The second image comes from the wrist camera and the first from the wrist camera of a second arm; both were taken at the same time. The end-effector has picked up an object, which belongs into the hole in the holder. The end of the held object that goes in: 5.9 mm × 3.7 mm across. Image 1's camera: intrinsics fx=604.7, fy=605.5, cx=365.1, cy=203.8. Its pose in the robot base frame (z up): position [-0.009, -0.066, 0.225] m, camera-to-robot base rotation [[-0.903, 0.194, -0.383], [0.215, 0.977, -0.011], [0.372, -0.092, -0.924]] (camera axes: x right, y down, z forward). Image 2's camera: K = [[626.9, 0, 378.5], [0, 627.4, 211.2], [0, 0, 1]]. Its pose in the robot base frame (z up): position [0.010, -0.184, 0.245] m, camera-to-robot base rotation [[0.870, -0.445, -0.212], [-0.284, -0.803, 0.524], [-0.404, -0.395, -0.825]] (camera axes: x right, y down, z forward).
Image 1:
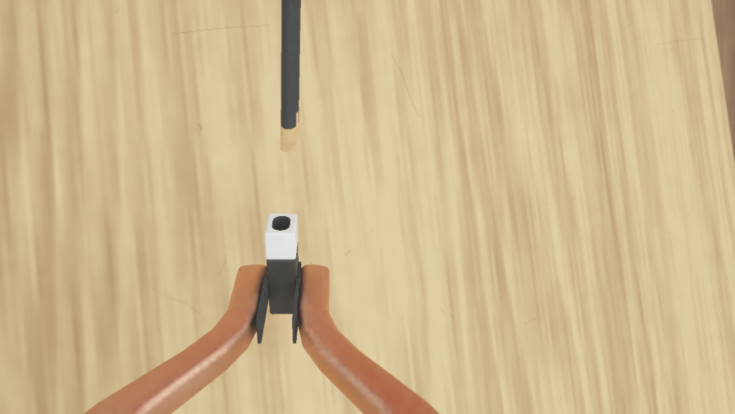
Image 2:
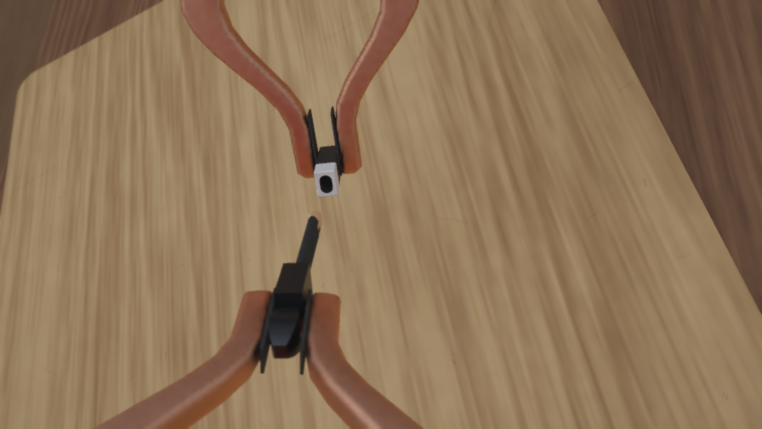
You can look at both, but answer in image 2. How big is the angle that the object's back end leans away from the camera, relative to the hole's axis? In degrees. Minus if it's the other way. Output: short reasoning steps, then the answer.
If it were straight, the object would be seen about 27° from end-on
It's seen about 28° from end-on
Its back end leans 28 - 27 = 1° away from the camera, so its tip points towards the camera
Answer: +1
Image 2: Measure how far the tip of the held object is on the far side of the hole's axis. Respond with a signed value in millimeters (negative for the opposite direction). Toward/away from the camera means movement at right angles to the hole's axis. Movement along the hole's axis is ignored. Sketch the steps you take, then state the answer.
Image 2: tip at [316, 218], hole at [326, 184]
Image 1: tip at [289, 147], hole at [281, 223]
Let g be the gap along the axis, d the offset away from image 2's camera, and s the offset to the right in image 2
s ≈ -1.2 mm
In image 2 it looks 10.5 mm out along the axis: 0.41 g + 0.91 d + 0.01 s = 10.5
In image 1 it looks 16.5 mm out along the axis: 0.84 g + 0.49 d + 0.22 s = 16.5
Solving: g = 17.9 mm, d = 3.5 mm
Answer: +3.5
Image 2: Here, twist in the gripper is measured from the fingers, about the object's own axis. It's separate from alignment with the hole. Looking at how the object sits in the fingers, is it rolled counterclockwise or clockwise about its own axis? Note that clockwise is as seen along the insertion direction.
counterclockwise
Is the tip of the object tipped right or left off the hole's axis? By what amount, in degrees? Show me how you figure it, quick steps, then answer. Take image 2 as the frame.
Tip at [316, 218]
50 mm back along its center line: [288, 320]
If it were straight, that would be at [297, 318]
The difference has a component of 8.6 px left
At about 4.46 px/mm, that's 8.6 / 4.46 = 1.9 mm
Its back end leans asin(1.9 / 50) = 2° that way, so its tip points right
Answer: 2° right
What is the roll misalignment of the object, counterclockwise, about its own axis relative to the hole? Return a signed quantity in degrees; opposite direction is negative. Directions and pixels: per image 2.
-4
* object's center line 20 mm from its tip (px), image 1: [290, 57]
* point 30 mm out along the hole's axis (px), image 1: [275, 98]
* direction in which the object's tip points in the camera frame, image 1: [-0.07, 0.86, 0.50]
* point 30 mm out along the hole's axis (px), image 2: [318, 227]
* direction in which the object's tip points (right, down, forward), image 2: [0.03, -0.45, 0.89]
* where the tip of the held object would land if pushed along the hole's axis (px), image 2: [320, 193]
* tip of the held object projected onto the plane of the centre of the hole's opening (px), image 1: [292, 216]
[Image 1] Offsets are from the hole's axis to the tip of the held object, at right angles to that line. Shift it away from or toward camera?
Toward
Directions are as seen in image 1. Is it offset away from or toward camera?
Away
